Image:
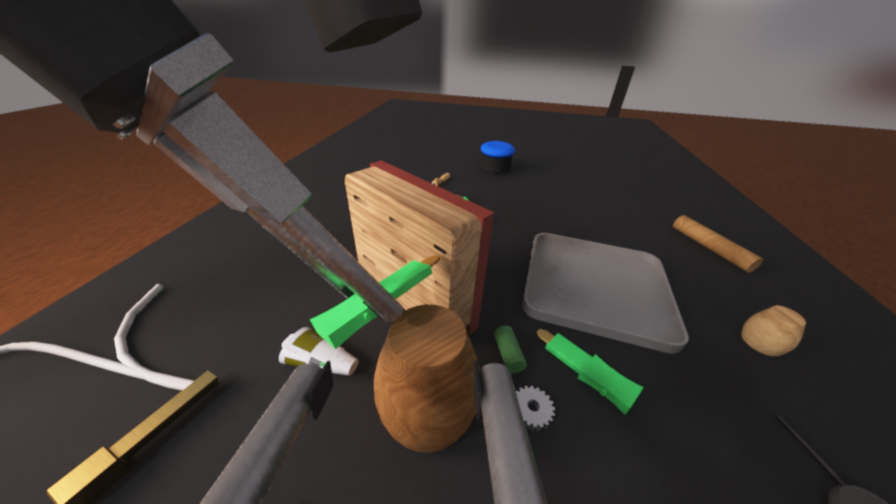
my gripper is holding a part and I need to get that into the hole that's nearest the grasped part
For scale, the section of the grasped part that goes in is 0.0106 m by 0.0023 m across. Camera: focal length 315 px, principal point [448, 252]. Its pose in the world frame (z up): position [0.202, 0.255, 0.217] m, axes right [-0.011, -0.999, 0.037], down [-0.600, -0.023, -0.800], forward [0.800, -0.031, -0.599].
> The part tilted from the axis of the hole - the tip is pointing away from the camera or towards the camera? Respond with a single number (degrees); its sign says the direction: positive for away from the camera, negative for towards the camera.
-3
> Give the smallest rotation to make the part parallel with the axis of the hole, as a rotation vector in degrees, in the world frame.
[3, 3, 0]
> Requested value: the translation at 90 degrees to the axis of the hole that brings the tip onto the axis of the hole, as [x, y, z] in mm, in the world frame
[0.4, 0.4, 4.2]
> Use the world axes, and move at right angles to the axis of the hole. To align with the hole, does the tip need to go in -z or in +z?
+z
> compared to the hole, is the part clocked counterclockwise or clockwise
counterclockwise
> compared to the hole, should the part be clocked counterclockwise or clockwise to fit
clockwise
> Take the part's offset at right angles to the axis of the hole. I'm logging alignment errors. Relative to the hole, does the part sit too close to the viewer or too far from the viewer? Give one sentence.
It sits too far from the viewer.
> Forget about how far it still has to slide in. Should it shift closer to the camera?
Yes
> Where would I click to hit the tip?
[438, 256]
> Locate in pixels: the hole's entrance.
[439, 249]
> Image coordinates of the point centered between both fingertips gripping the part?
[375, 304]
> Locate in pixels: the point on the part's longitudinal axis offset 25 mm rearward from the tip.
[408, 276]
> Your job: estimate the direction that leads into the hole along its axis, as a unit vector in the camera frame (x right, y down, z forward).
[0.69, -0.41, 0.59]
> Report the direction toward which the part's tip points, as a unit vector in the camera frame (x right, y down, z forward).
[0.69, -0.47, 0.55]
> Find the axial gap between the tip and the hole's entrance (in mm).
2.1
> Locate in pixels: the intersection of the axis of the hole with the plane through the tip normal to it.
[437, 250]
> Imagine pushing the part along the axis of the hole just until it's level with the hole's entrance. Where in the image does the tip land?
[440, 254]
